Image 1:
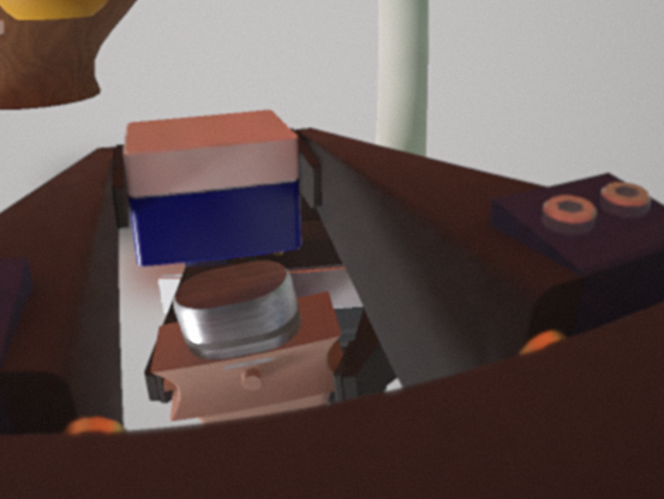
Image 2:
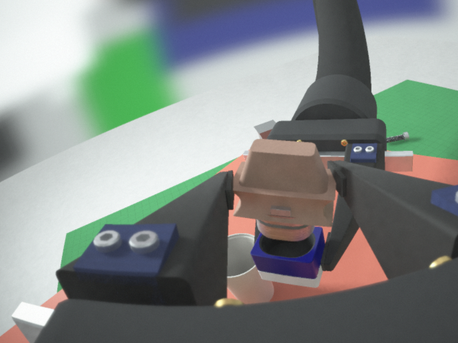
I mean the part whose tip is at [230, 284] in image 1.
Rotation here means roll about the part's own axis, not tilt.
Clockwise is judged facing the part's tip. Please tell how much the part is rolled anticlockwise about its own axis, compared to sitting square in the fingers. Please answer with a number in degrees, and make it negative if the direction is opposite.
18
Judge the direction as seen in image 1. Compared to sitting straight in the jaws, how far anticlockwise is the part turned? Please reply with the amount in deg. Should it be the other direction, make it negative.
18
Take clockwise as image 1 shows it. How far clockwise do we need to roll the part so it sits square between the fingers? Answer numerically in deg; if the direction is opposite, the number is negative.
18
